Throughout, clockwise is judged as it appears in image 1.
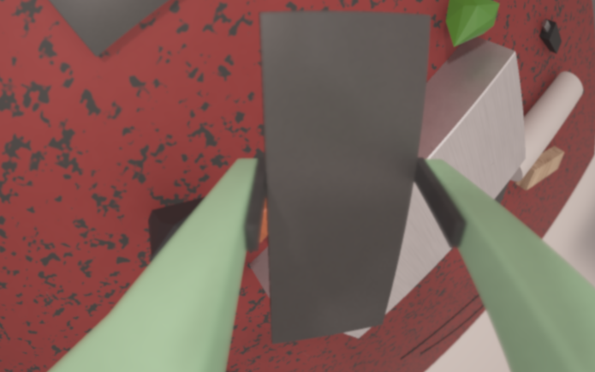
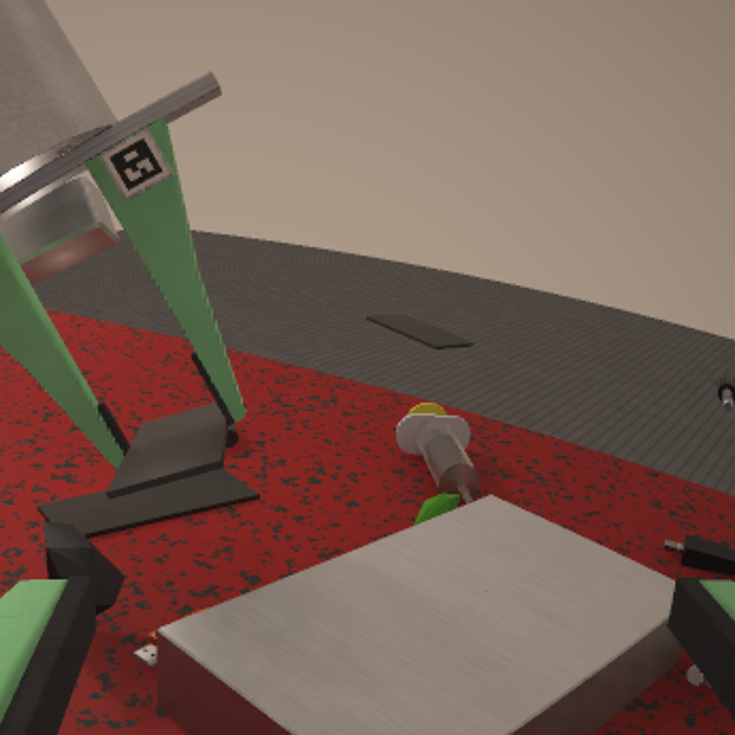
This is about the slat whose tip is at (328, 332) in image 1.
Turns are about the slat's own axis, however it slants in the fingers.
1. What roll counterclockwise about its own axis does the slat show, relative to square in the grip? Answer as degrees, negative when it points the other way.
+12
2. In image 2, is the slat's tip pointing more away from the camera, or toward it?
toward
